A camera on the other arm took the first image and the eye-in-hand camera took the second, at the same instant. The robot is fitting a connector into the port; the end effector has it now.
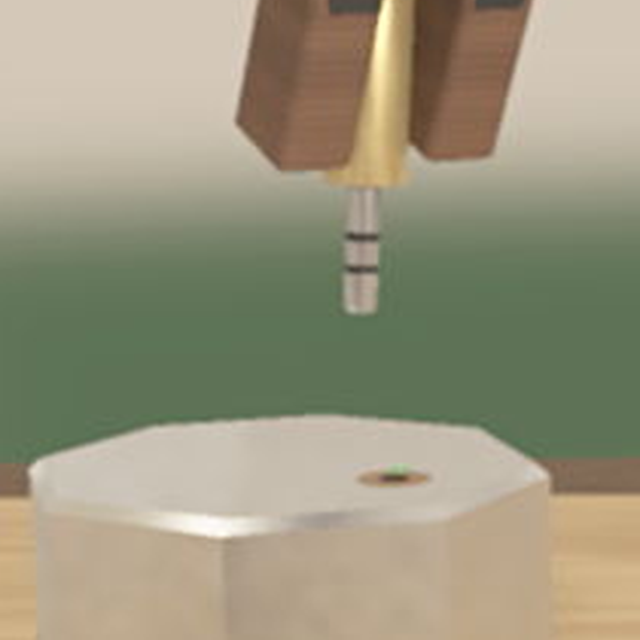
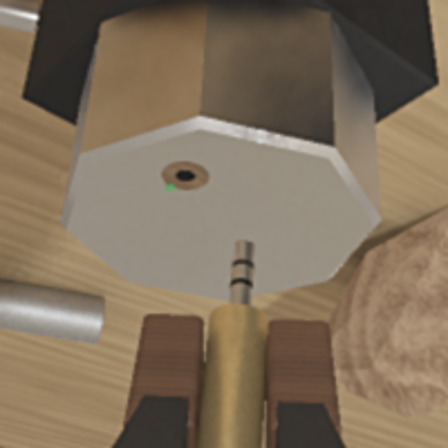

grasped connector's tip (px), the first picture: [359, 310]
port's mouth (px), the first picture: [394, 479]
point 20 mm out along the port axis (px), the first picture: [389, 309]
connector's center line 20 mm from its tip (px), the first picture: [366, 125]
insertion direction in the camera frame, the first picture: [0.04, 0.99, 0.10]
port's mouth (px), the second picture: [185, 175]
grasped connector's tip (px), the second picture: [244, 243]
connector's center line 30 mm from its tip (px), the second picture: [231, 420]
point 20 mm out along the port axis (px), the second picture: [177, 269]
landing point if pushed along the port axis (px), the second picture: [248, 134]
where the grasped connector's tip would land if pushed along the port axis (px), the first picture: [366, 511]
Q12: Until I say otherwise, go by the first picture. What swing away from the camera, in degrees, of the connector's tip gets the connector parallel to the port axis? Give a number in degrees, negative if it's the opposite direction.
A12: -2
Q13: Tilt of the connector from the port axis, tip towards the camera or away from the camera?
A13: away
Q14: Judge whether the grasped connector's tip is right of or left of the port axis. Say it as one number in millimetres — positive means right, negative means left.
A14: -3
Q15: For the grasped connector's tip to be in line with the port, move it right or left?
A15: right
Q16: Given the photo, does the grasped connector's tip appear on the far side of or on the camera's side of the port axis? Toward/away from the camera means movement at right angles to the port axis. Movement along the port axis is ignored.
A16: camera's side
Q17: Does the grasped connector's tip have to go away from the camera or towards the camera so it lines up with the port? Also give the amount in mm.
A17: away, 16 mm
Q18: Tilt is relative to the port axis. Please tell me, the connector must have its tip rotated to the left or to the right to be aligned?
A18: To the right.
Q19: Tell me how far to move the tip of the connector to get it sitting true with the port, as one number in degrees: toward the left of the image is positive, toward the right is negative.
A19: -4°
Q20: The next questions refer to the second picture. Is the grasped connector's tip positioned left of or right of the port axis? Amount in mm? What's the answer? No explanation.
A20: right, 11 mm
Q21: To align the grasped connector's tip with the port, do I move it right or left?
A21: left
